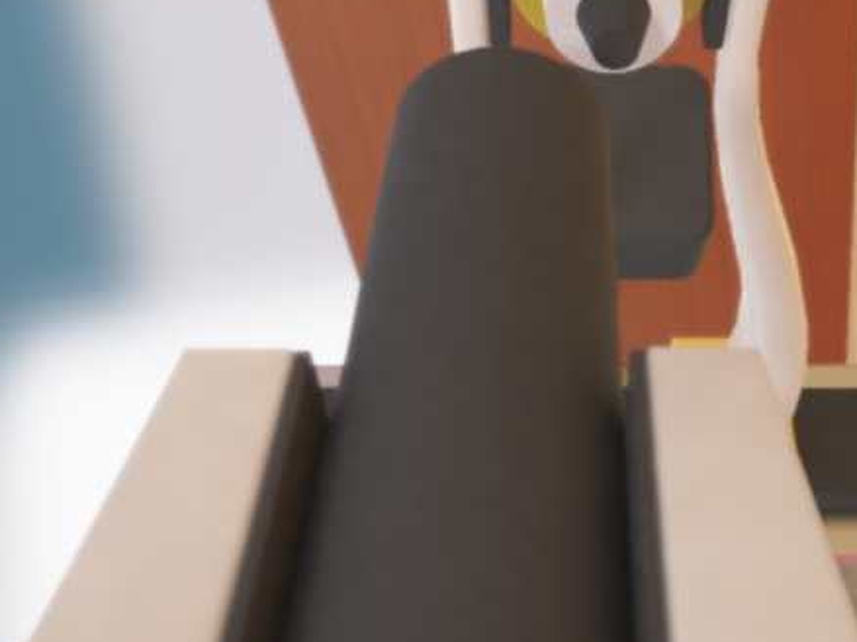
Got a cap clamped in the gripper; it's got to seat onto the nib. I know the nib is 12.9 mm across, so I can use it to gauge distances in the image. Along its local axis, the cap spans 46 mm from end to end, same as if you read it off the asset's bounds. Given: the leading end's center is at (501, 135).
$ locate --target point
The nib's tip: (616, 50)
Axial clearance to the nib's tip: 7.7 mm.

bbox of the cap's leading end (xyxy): [393, 44, 607, 214]
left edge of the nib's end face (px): (592, 50)
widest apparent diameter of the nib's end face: 48 px
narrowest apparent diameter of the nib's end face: 40 px
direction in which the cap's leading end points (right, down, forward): [0.00, -0.65, 0.76]
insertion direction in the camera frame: [0.00, -0.65, 0.76]
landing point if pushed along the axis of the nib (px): (505, 78)
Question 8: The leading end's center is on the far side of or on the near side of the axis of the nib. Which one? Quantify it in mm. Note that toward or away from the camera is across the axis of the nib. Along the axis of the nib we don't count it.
far side, 2.8 mm
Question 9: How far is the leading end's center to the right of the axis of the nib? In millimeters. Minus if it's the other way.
-9.0
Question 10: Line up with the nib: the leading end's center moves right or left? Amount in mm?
right, 9.0 mm
